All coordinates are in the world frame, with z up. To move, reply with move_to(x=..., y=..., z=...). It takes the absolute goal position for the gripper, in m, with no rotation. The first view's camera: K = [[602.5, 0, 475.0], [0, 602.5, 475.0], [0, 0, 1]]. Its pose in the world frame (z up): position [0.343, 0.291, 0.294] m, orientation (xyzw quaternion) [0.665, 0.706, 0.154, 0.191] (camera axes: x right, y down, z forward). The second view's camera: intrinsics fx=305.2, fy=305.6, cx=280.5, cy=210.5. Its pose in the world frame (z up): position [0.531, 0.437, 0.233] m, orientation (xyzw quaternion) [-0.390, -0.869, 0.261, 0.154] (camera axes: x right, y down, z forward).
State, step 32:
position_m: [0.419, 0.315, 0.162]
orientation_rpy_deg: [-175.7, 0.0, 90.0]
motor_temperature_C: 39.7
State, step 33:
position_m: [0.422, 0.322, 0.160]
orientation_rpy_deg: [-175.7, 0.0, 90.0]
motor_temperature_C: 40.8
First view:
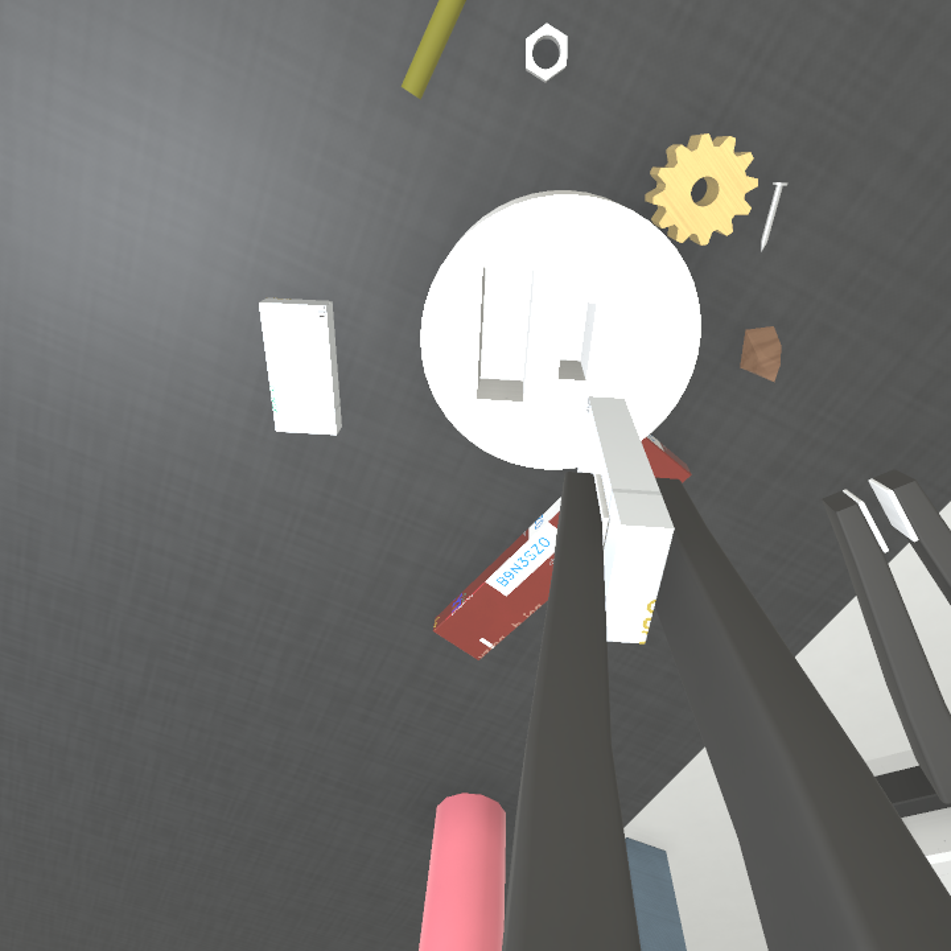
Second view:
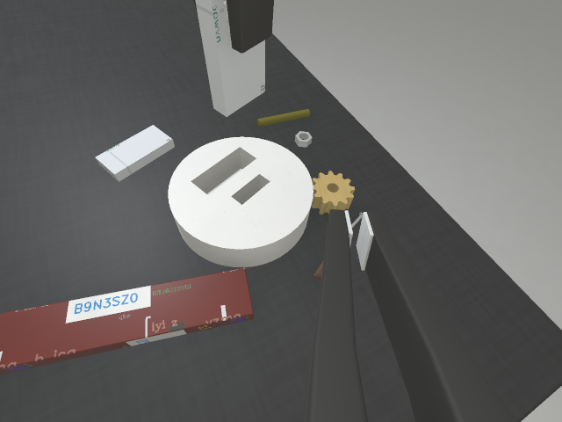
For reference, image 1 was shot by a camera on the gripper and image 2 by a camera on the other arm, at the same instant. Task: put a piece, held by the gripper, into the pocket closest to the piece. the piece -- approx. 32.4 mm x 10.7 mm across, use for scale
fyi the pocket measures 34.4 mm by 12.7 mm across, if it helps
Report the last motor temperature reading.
40.8 C
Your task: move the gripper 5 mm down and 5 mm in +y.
move_to(x=0.422, y=0.327, z=0.155)
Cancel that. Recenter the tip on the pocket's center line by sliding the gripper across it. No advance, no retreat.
move_to(x=0.415, y=0.322, z=0.160)
